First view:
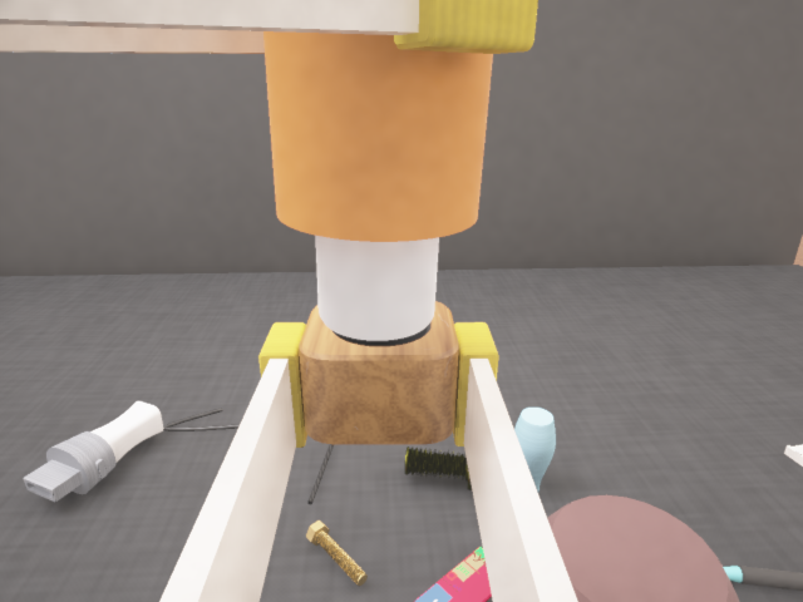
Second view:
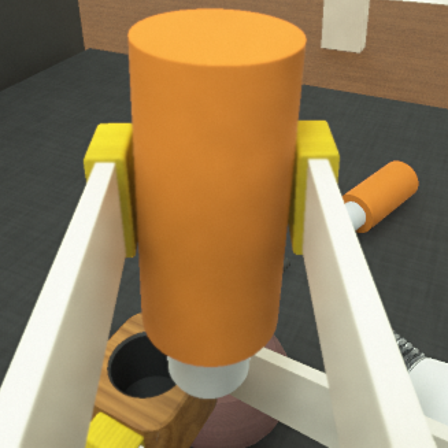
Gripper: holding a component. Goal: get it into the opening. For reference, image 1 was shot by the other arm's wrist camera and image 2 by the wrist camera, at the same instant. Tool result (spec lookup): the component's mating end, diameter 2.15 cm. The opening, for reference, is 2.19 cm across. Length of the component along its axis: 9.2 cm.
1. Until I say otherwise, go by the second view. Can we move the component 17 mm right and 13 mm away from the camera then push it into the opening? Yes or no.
No. That move goes the wrong way. Tilt the component's top 3° left, pivoting on its leading end. Shift the component 17 mm left and 13 mm away from the camera. Then guide it straight in.
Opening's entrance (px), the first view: (381,323)
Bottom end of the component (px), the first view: (376,314)
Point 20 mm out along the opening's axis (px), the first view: (380,241)
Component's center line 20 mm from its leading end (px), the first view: (378,209)
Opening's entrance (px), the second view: (147,362)
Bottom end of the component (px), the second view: (208,364)
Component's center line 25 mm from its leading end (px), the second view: (210,294)
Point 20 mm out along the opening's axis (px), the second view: (142,312)
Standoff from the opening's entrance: 12 mm
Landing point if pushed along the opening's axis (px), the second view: (209,394)
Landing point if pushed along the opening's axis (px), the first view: (377,369)
